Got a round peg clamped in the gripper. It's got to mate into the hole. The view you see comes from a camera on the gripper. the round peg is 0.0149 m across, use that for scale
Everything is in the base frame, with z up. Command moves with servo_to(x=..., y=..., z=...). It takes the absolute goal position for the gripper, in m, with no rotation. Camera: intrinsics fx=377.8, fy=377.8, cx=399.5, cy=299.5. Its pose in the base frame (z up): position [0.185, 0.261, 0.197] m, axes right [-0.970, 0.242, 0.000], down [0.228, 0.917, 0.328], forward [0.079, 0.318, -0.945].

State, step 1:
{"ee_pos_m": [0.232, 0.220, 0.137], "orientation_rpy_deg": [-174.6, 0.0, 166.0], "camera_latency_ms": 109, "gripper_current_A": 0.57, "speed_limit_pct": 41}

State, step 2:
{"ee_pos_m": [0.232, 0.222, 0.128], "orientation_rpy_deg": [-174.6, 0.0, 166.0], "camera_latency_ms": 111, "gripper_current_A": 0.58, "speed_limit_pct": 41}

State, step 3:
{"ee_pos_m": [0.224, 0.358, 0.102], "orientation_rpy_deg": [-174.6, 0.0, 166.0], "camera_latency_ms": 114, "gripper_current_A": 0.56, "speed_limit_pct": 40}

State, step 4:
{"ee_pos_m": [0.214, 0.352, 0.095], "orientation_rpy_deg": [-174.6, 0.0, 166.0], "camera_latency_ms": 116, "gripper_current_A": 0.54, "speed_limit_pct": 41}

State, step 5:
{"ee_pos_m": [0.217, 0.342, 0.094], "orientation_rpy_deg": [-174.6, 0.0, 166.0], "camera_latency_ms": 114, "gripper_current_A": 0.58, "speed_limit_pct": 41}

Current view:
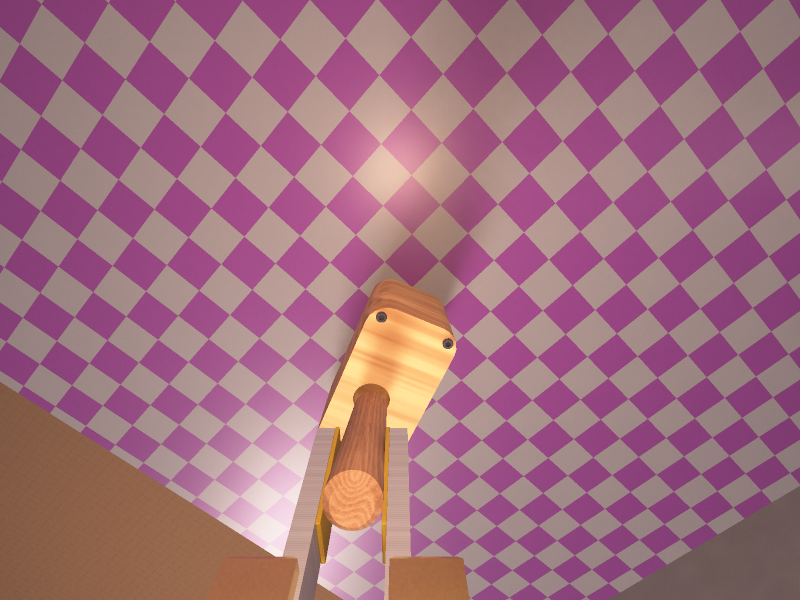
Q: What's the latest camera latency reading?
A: 114 ms

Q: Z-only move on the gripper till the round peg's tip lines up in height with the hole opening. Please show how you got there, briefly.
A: Now at [0.217, 0.342, 0.094]
Move by [0.000, 0.000, -0.004]
x: 0.217 + 0.000 = 0.217
y: 0.342 + 0.000 = 0.342
z: 0.094 - 0.004 = 0.090
Answer: servo_to(x=0.217, y=0.342, z=0.090)

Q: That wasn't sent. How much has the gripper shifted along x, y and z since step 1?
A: [-0.015, 0.122, -0.043]
